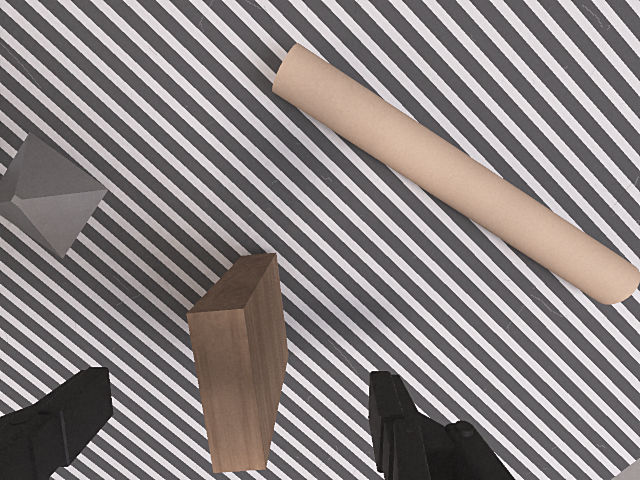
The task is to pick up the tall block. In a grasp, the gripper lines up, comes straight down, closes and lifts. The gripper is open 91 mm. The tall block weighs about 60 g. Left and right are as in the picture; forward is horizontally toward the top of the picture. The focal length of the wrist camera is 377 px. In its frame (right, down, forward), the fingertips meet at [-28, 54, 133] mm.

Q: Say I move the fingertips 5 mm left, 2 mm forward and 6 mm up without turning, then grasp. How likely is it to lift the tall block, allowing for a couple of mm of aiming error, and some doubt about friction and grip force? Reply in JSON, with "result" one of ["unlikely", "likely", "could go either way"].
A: {"result": "unlikely"}

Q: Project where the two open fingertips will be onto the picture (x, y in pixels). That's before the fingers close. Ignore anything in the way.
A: [87, 396] and [356, 401]
